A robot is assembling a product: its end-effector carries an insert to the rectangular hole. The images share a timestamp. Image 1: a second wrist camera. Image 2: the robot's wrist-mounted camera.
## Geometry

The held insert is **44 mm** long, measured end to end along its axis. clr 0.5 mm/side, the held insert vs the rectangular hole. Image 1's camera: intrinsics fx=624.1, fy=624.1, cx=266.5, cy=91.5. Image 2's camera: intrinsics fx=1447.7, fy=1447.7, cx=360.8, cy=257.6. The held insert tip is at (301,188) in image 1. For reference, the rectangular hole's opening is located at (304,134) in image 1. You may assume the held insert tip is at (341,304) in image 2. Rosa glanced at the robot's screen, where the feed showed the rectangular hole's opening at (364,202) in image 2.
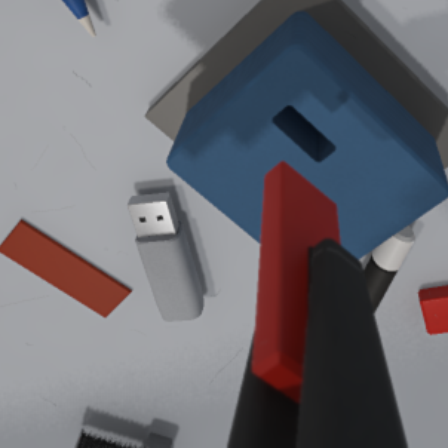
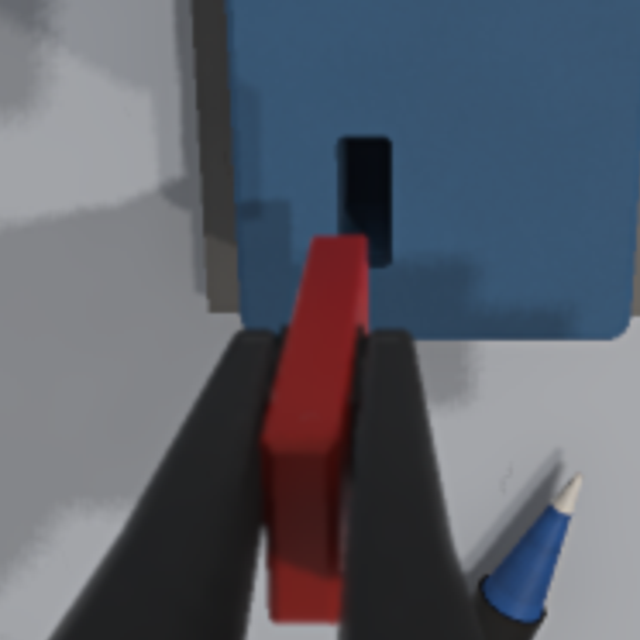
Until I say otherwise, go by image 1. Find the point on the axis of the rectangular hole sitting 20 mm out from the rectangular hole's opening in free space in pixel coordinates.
(301,184)
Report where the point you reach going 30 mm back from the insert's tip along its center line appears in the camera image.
(303,310)
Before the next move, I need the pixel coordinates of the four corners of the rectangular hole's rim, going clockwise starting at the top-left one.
(269,120), (289,103), (338,148), (318,164)
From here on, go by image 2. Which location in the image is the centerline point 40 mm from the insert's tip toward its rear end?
(306,510)
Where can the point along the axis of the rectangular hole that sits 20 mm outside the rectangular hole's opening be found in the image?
(358,273)
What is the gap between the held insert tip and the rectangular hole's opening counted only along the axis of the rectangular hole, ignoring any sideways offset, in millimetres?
24.3 mm
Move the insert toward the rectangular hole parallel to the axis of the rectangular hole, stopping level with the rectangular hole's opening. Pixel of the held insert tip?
(350,214)
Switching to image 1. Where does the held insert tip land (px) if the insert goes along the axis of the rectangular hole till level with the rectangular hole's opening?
(304,126)
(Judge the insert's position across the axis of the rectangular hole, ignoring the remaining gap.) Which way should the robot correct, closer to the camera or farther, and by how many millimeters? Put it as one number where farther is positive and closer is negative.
+2.1 mm
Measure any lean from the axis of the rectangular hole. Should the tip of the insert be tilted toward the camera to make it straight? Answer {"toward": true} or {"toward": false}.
{"toward": false}
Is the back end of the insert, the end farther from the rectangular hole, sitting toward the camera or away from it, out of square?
Away from it
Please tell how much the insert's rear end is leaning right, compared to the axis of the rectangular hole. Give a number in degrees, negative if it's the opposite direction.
3
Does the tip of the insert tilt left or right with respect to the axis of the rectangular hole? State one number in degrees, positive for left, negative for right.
3
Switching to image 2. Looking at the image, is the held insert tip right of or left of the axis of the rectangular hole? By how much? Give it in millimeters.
Left, 1.4 mm
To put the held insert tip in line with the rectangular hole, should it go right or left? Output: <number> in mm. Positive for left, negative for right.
-1.4
